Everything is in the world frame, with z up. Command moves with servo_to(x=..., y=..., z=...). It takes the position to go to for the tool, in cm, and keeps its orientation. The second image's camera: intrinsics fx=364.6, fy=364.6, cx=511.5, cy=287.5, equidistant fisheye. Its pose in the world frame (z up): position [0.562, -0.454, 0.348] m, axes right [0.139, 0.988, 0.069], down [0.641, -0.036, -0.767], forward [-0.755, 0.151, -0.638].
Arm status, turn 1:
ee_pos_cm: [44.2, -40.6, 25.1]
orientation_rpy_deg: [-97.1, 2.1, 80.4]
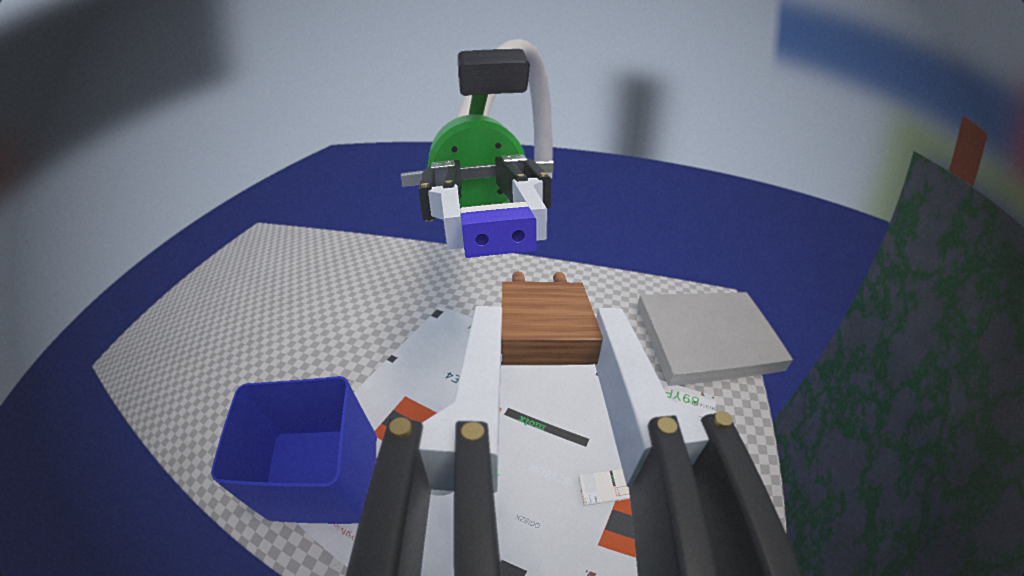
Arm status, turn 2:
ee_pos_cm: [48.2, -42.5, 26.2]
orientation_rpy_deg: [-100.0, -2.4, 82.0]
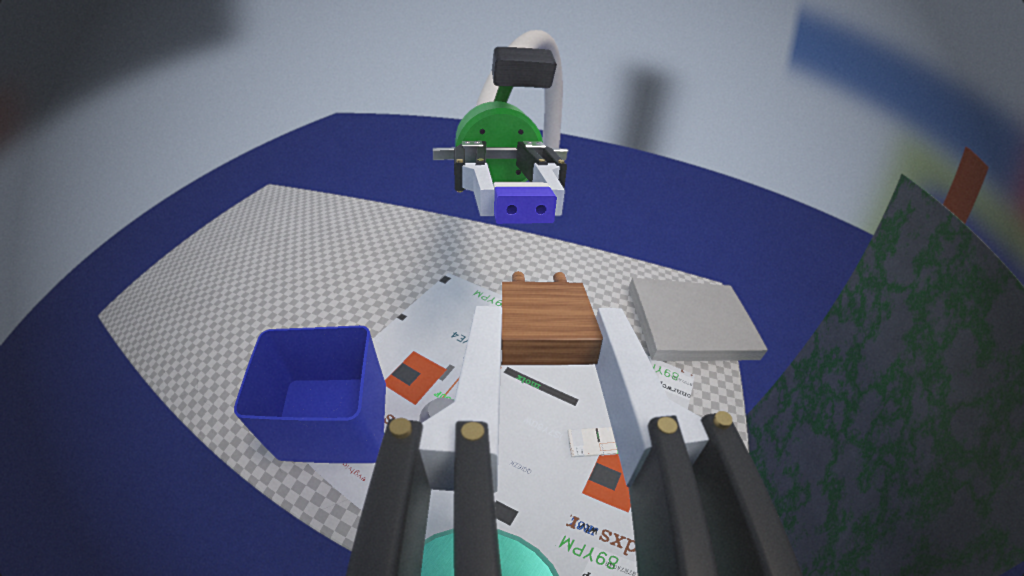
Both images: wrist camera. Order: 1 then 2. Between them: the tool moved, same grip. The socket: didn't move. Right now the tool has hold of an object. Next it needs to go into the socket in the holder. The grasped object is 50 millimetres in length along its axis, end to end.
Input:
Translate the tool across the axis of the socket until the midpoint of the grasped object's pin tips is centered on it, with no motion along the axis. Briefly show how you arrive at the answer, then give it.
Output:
Now at [48.2, -42.5, 26.2]
Move by [0.0, 0.7, 0.0]
x: 48.2 + 0.0 = 48.2
y: -42.5 + 0.7 = -41.8
z: 26.2 + 0.0 = 26.2
So: servo_to(x=48.2, y=-41.8, z=26.2)
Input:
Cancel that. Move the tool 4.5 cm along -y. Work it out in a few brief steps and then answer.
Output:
Now at [48.2, -42.5, 26.2]
Move by [0.0, -4.5, 0.0]
x: 48.2 + 0.0 = 48.2
y: -42.5 - 4.5 = -47.0
z: 26.2 + 0.0 = 26.2
So: servo_to(x=48.2, y=-47.0, z=26.2)
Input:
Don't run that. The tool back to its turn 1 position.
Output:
servo_to(x=44.2, y=-40.6, z=25.1)
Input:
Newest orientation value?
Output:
[-100.0, -2.4, 82.0]
